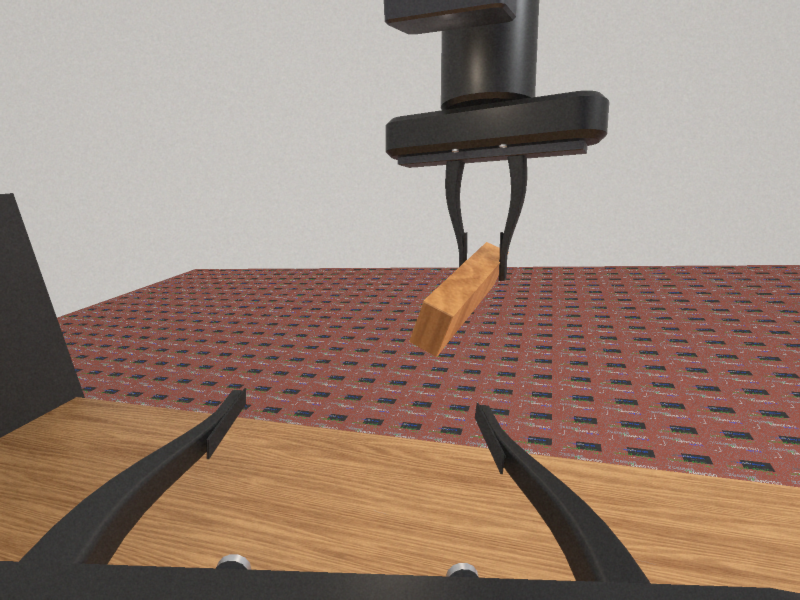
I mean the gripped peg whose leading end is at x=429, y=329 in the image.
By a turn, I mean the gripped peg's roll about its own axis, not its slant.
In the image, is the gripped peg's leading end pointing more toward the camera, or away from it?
Toward
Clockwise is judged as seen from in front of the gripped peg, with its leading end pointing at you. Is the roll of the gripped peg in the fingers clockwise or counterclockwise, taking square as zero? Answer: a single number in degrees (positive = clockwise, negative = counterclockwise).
25
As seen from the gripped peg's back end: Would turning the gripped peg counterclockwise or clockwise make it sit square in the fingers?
Clockwise
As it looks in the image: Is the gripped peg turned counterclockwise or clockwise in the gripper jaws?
Clockwise
